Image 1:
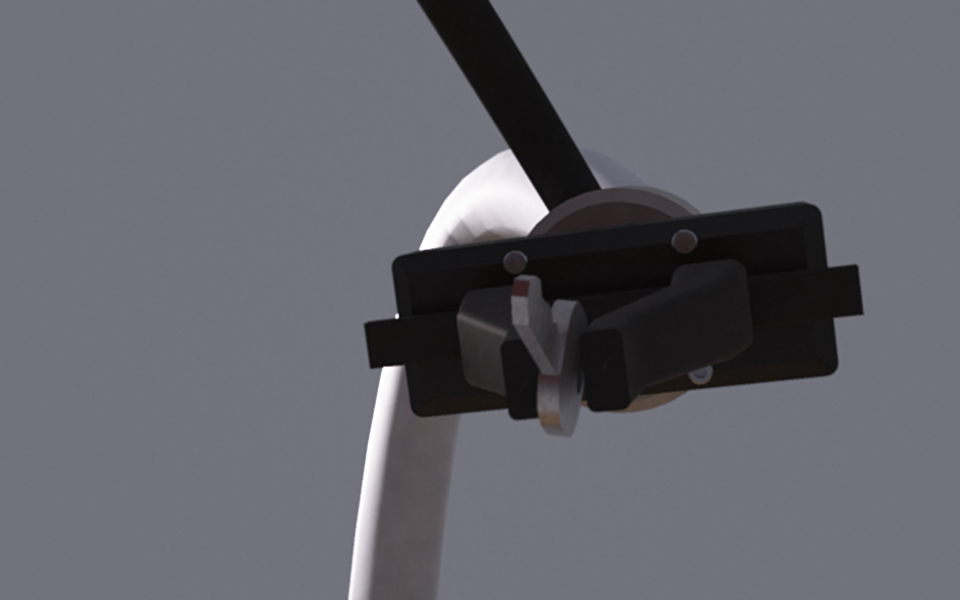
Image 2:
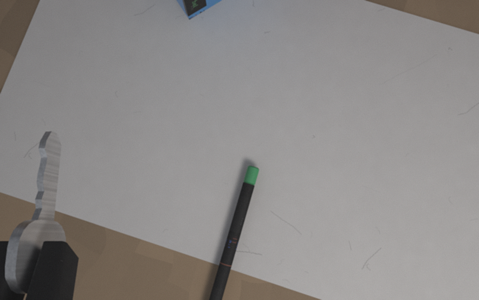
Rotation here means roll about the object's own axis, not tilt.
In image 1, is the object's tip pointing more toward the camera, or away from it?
toward
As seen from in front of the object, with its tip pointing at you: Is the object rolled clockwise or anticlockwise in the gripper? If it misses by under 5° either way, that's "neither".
clockwise
